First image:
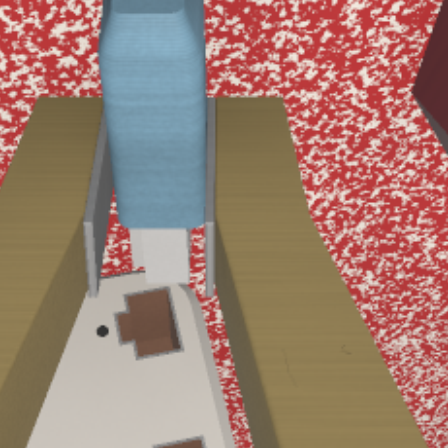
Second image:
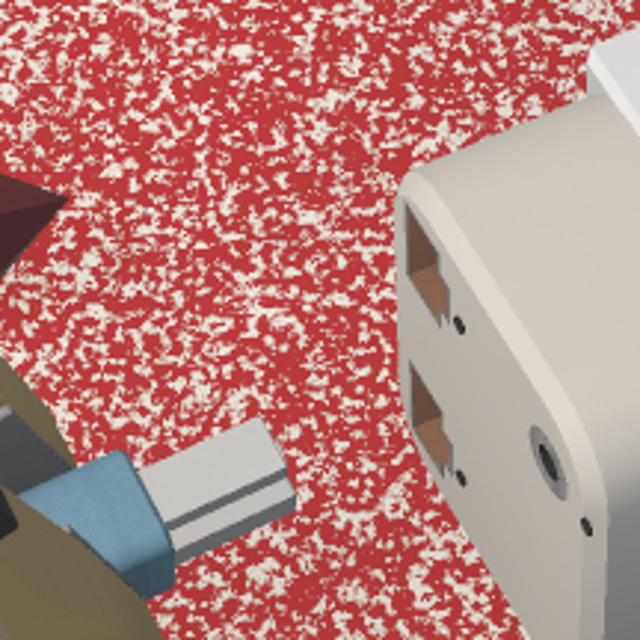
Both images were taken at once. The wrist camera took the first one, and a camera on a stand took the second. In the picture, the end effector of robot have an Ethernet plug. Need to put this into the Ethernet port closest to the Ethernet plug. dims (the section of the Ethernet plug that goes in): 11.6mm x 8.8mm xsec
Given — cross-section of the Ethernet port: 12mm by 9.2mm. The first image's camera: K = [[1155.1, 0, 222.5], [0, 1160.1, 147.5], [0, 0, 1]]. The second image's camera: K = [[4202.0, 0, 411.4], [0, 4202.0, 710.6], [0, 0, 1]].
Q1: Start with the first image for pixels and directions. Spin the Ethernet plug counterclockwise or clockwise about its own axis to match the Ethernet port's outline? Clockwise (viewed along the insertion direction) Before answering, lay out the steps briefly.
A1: Across its tip, its midline runs from (141,254) to (197,254)
Matched to the Ethernet port, that would run from (141,259) to (196,249)
So it's rolled about 12° clockwise
Answer: counterclockwise

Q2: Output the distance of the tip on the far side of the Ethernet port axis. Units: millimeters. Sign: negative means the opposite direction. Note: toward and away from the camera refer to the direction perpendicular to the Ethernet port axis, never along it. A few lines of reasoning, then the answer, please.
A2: The first image: tip at (169,254), Ethernet port at (153,322)
The second image: tip at (274,459), Ethernet port at (427,419)
Let g be the gap along the axis, d the offset away from the first image's camera, and s the offset to the right in the first image
s ≈ 3.4 mm
In the first image it looks 10.1 mm out along the axis: 0.54 g + 0.84 d - 0.01 s = 10.1
In the second image it looks 17.0 mm out along the axis: 0.97 g + 0.22 d + 0.1 s = 17.0
Solving: g = 16.9 mm, d = 1.2 mm
Answer: +1.2

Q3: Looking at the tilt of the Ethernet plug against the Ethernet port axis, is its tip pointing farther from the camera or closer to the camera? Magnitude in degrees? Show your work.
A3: If it were straight, the Ethernet plug would be seen about 36° from end-on
It's seen about 39° from end-on
Its rear end leans 39 - 36 = 3° farther from the camera, so its tip points closer to the camera
Answer: 3° closer
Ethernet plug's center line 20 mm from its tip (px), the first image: (162,167)
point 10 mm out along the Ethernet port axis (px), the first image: (150,288)
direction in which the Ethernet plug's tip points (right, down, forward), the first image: [0.01, 0.69, 0.72]
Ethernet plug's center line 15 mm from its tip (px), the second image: (150,517)
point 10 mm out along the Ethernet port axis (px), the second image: (345,455)
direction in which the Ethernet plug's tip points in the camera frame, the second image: [0.89, -0.42, 0.17]
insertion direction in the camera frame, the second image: [0.89, -0.40, 0.22]
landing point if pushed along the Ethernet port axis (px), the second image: (412,400)
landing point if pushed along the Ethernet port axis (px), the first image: (173,314)

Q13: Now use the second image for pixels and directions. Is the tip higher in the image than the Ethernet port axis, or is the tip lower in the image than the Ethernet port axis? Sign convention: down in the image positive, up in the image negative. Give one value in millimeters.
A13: -2.6
